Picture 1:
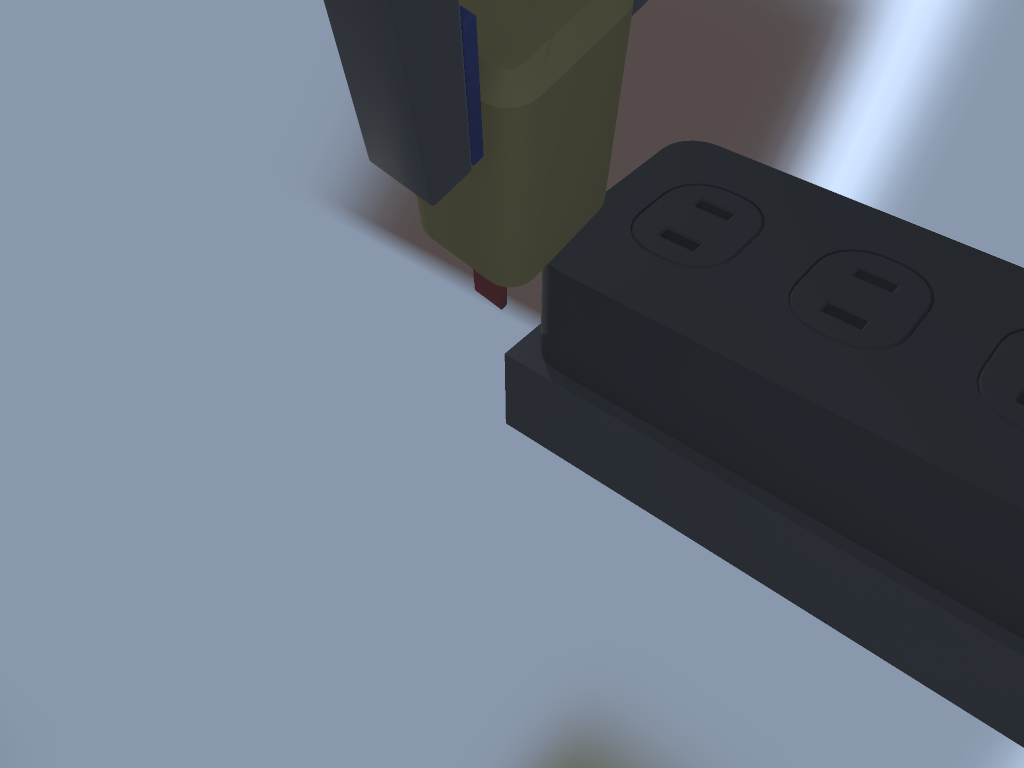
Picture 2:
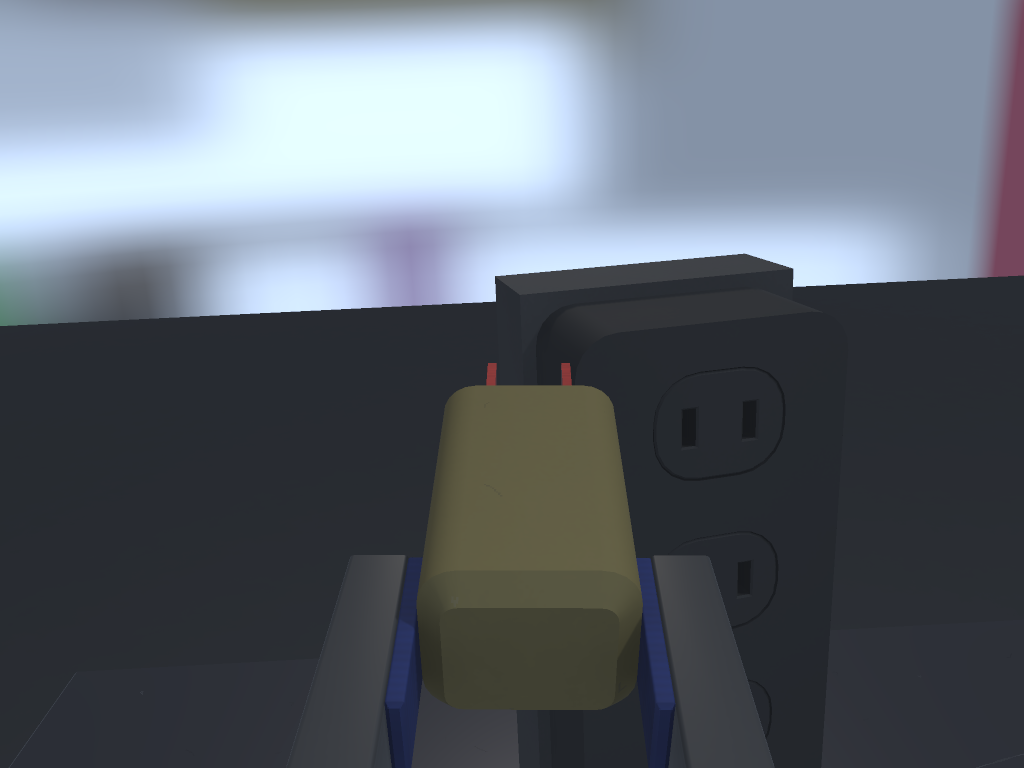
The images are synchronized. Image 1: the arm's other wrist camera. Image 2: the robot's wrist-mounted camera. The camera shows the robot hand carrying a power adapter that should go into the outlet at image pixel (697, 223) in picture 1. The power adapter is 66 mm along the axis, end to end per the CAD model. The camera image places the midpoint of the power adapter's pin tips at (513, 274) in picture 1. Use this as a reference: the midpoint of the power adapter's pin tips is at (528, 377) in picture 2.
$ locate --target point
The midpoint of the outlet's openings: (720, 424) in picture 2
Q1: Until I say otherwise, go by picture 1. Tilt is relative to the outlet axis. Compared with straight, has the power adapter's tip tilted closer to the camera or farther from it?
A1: Farther from the camera.
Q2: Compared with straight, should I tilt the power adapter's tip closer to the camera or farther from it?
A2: Closer to the camera.
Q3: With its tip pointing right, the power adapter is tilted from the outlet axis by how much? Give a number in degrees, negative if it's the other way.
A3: -2.5
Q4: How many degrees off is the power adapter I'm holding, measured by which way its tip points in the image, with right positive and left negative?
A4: -2.5°
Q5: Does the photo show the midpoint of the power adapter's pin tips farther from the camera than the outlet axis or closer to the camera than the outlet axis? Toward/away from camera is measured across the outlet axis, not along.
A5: Closer
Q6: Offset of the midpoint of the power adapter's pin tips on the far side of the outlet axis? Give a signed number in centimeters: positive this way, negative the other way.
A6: -2.4
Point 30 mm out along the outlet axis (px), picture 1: (721, 83)
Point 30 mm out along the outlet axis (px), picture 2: (803, 482)
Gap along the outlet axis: 0.4 cm
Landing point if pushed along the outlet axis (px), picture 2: (523, 371)
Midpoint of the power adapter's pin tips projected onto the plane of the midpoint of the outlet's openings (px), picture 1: (514, 290)
